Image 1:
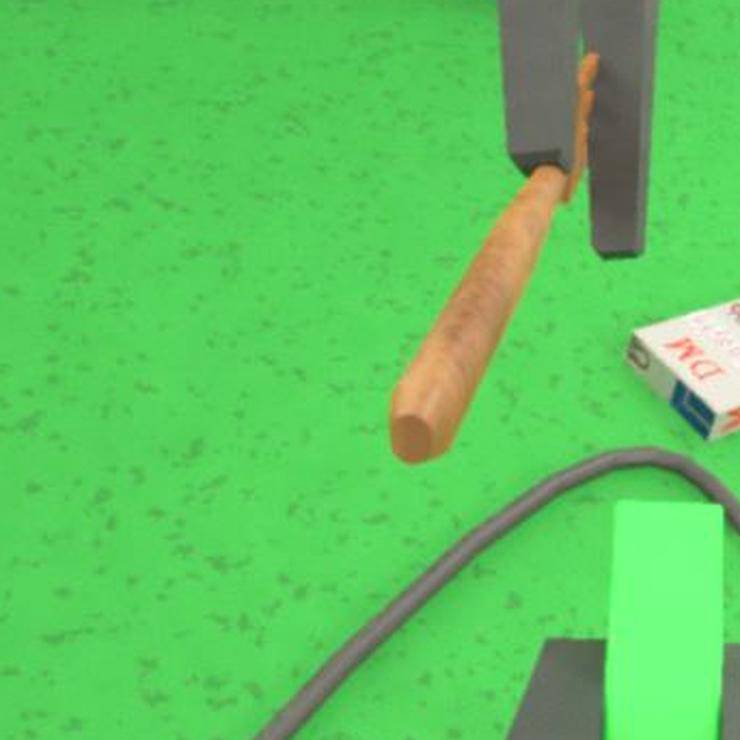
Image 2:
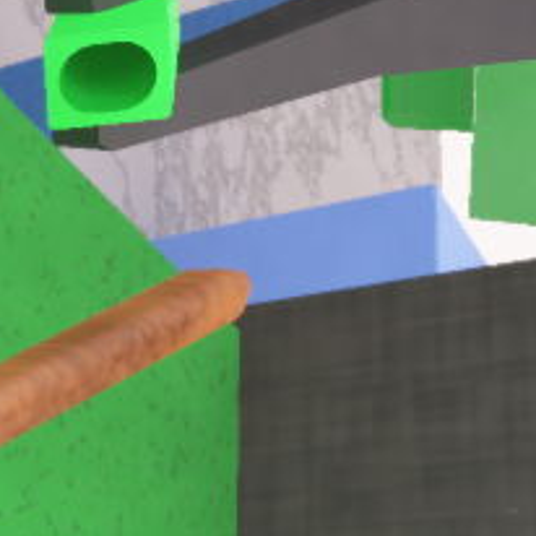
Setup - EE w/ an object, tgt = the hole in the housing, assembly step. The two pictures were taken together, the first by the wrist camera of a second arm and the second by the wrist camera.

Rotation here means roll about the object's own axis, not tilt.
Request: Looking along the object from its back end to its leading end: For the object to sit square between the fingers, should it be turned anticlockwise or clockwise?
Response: Clockwise
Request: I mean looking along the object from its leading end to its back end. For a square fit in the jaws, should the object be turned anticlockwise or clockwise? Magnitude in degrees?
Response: 27° anticlockwise
